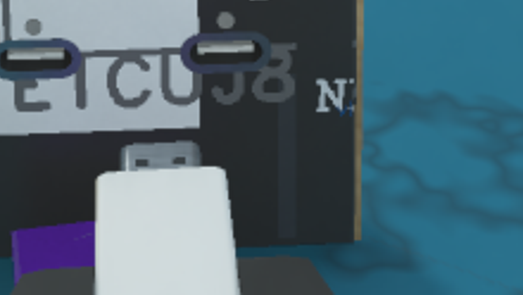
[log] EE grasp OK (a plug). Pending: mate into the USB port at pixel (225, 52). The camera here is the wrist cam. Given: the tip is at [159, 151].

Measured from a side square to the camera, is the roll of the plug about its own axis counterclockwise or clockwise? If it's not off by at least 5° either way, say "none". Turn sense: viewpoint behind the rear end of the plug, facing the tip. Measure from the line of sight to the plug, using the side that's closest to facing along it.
none

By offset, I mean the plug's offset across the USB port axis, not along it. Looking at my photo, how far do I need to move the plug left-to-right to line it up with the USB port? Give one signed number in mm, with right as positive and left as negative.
+8 mm
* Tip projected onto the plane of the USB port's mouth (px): [155, 49]

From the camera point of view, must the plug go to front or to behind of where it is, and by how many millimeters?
To behind, 1 mm

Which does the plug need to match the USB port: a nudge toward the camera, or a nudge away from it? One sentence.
It needs a nudge away from the camera.
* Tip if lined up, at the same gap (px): [240, 155]

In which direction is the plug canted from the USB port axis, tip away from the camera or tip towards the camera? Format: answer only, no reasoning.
Towards

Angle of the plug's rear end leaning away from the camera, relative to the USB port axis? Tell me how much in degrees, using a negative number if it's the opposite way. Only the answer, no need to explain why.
5
